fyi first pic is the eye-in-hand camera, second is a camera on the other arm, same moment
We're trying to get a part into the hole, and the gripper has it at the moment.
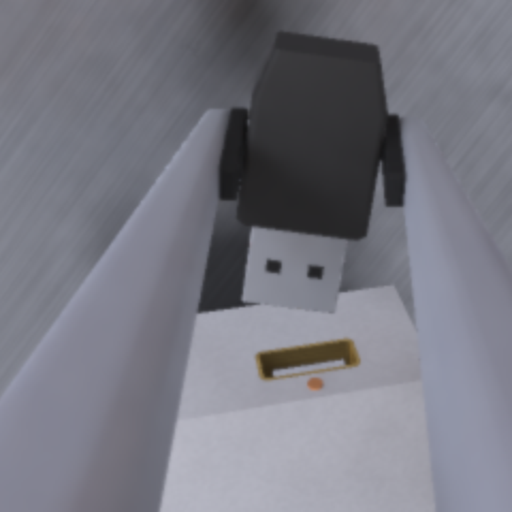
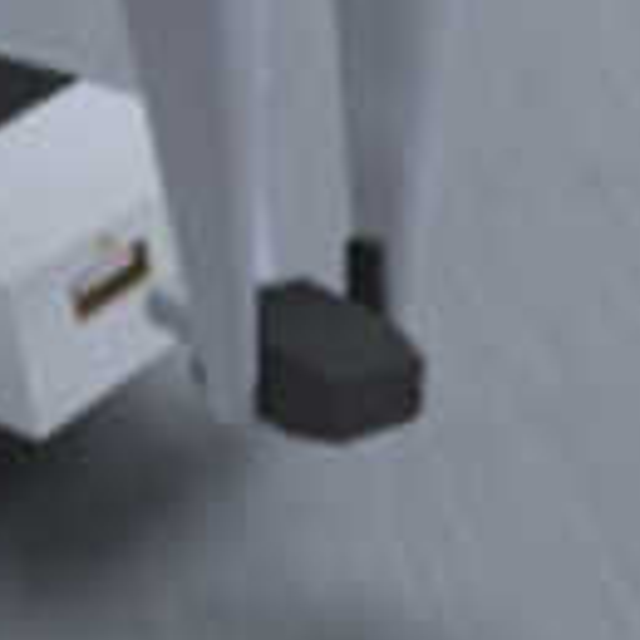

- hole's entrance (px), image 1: (307, 359)
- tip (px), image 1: (289, 299)
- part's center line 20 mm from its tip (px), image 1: (310, 157)
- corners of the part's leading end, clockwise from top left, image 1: (244, 283), (335, 295), (335, 315), (241, 302)
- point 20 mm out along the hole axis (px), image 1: (301, 227)
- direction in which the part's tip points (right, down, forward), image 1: [-0.14, 0.95, 0.29]
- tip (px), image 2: (184, 290)
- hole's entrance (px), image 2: (111, 279)
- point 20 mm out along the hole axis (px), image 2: (237, 323)
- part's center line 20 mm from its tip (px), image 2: (293, 352)
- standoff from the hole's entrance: 9.9 mm
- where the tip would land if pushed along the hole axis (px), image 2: (123, 269)
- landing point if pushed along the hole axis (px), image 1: (292, 363)
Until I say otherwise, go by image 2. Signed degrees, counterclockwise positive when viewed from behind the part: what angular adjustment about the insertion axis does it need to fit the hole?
+12
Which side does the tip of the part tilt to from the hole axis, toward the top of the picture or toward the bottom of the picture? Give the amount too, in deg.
7° up
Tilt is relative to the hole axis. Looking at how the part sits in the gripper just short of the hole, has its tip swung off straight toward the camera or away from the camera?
Its tip has swung 7° away from the camera.
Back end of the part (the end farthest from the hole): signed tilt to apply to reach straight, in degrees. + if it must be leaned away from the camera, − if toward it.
7°
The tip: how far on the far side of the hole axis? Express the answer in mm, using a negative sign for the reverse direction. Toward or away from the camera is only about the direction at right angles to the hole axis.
1.4
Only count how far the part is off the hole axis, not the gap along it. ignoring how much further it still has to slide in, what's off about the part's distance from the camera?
it's too far
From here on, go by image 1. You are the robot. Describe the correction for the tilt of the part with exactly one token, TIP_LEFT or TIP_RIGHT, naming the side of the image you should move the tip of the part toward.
TIP_RIGHT
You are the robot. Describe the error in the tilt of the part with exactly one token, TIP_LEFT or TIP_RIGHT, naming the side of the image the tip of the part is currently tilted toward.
TIP_LEFT
